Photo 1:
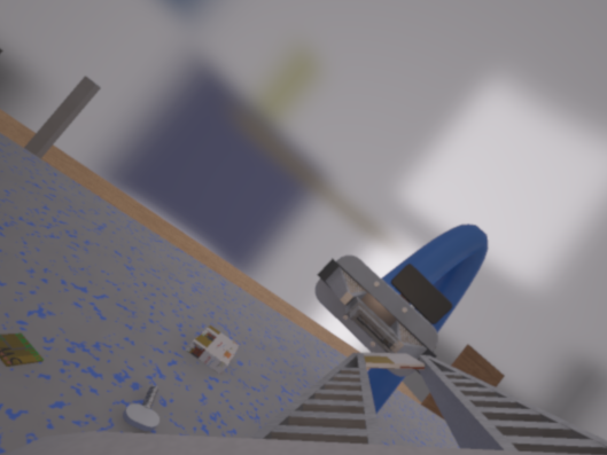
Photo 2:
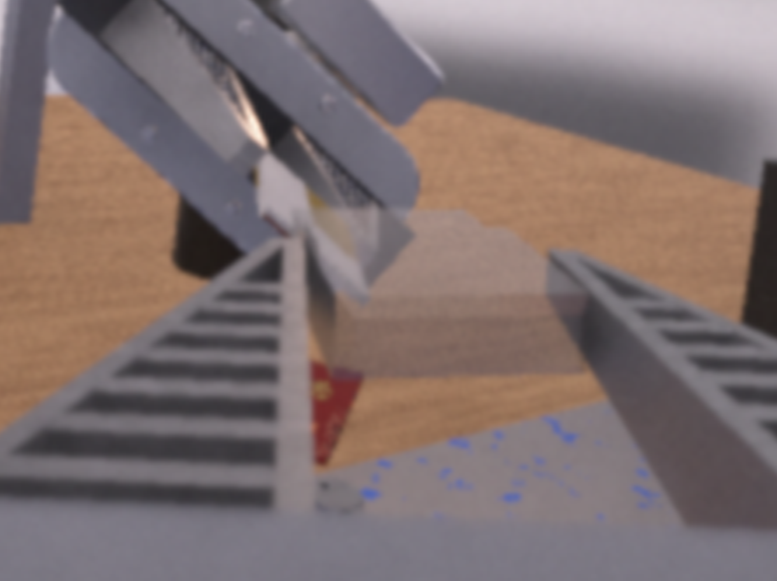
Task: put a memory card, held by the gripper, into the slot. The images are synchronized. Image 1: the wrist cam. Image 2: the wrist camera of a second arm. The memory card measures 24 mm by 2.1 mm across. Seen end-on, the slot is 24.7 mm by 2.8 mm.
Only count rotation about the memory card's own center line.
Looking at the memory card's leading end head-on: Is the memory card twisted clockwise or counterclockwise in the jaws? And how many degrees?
0.2° clockwise
